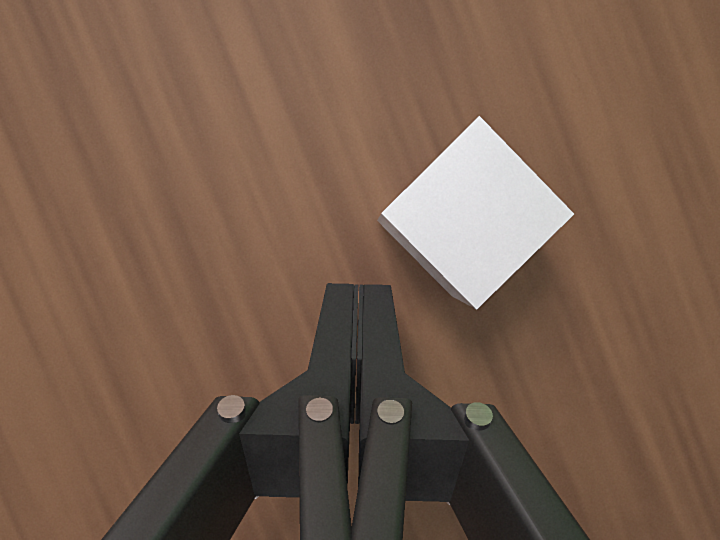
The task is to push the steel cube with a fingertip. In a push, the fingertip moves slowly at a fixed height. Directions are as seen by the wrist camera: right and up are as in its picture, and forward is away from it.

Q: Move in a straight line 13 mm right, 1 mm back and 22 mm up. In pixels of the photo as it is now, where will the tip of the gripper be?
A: [411, 229]

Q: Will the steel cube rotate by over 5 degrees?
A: Yes.

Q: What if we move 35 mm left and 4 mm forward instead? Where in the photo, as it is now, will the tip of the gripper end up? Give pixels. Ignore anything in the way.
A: [218, 317]

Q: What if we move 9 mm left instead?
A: [319, 319]

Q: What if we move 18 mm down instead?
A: [357, 394]
